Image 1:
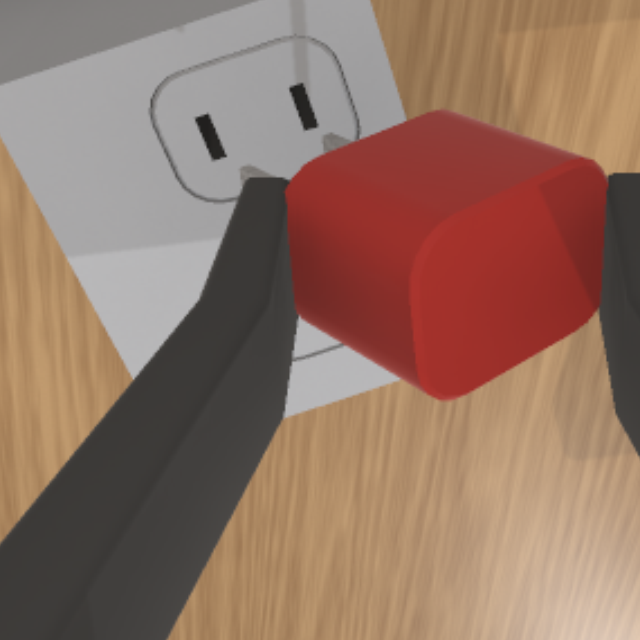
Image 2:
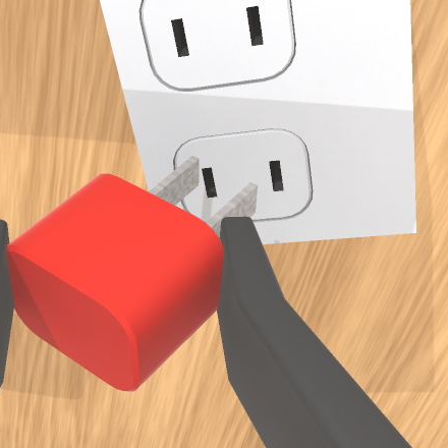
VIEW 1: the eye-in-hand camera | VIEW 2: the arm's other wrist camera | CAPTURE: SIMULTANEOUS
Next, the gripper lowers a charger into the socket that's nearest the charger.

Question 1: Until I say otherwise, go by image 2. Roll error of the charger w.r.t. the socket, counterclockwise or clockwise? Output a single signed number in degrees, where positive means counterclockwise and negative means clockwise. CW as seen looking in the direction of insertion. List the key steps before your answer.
Across its tip, its midline runs from (193, 168) to (257, 198)
Matched to the socket, that would run from (194, 175) to (257, 190)
So it's rolled about 13° clockwise
Answer: -13
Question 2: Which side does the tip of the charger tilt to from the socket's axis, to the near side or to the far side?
near side
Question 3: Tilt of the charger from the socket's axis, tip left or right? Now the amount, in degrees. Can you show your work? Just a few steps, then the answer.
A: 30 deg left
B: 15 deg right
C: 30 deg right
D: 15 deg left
Tip at (224, 182)
30 mm back along its center line: (116, 277)
If it were straight, that would be at (206, 289)
The difference has a component of 93.7 px left
At about 6.28 px/mm, that's 93.7 / 6.28 = 14.9 mm
Its back end leans asin(14.9 / 30) = 30° that way, so its tip points right
Answer: C
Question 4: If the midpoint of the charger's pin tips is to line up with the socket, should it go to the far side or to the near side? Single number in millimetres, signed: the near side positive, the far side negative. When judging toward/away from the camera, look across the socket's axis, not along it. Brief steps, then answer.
Image 2: tip at (224, 182), socket at (242, 179)
Image 1: tip at (287, 172), socket at (257, 122)
Let g be the gap along the axis, d the offset away from image 2's camera, and s the offset to the right in image 2
s ≈ -3.1 mm
In image 2 it looks 0.9 mm out along the axis: 0.55 g + 0.84 d + 0.01 s = 0.9
In image 1 it looks 6.8 mm out along the axis: 0.47 g - 0.88 d - 0.09 s = 6.8
Solving: g = 7.2 mm, d = -3.6 mm
Answer: -3.6
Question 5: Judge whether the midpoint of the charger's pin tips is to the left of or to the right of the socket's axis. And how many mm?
3.1 mm left
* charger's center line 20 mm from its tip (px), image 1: (387, 218)
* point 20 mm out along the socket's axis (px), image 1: (270, 202)
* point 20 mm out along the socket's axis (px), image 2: (233, 243)
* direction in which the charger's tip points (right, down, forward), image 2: [0.67, -0.58, 0.47]
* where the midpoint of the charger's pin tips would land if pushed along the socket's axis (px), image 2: (228, 161)
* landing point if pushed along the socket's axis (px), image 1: (282, 144)
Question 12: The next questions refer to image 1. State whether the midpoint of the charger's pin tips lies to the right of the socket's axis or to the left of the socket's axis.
right
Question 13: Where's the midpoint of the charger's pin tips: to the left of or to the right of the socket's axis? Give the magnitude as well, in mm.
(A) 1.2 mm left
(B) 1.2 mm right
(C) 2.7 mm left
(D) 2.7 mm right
D
